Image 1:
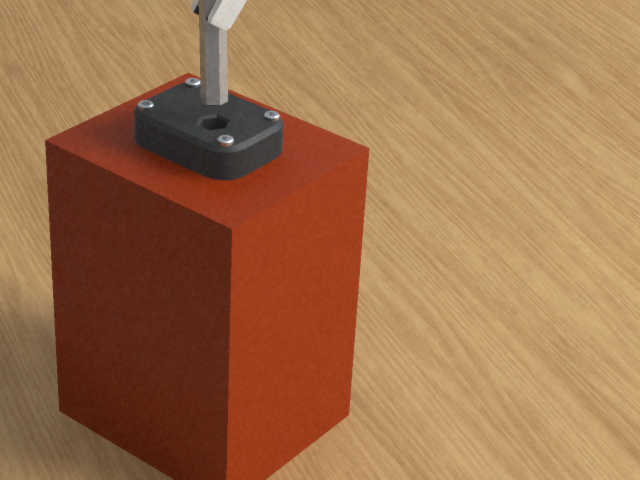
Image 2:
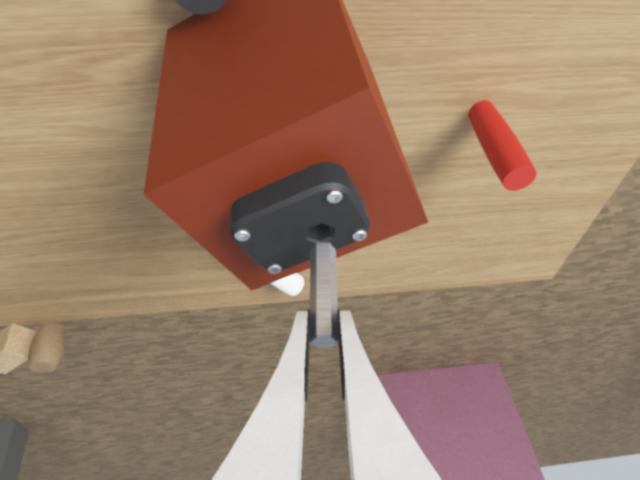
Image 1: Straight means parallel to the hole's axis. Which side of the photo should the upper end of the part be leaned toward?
The right.
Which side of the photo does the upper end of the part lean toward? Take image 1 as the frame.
The left.
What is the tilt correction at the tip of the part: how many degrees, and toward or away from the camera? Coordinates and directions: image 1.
7° away from the camera
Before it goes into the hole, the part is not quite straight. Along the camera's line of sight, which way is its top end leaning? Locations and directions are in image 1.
Away from the camera
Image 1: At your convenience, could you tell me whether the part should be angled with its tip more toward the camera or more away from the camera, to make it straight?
Away
